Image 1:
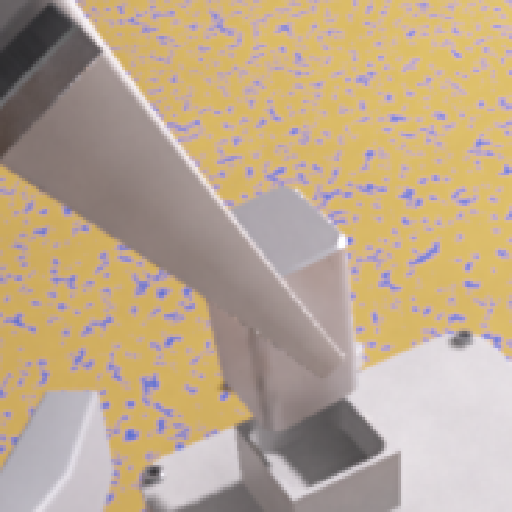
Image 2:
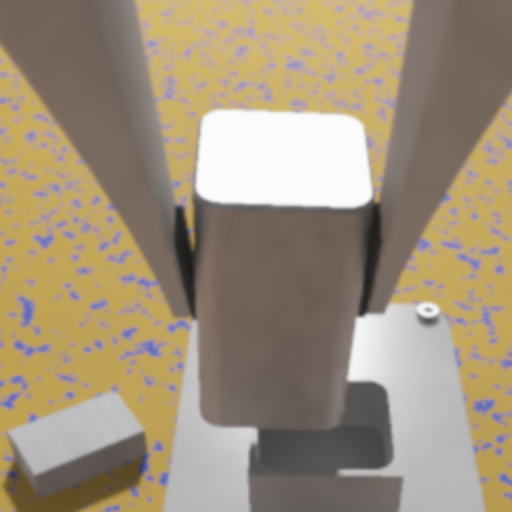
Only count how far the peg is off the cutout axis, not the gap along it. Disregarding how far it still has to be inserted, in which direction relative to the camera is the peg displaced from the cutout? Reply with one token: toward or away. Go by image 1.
away
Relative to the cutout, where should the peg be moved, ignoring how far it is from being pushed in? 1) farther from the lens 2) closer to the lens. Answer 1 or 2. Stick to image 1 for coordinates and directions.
2
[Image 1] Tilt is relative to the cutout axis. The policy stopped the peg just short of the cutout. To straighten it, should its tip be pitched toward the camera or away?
Its tip should be pitched toward the camera.
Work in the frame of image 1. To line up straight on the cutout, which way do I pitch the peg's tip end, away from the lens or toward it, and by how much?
Toward the lens, 5.0°
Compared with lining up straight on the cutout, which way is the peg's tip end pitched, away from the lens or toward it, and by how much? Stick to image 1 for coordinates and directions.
Away from the lens, 5.0°
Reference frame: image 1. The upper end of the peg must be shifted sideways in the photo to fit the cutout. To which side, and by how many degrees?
Right, 2.4°
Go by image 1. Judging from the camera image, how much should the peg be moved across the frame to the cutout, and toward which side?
5.1 mm toward the right
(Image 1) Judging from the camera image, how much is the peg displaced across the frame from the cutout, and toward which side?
5.1 mm toward the left
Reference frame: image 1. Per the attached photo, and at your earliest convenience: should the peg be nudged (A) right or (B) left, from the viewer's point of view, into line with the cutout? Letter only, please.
A
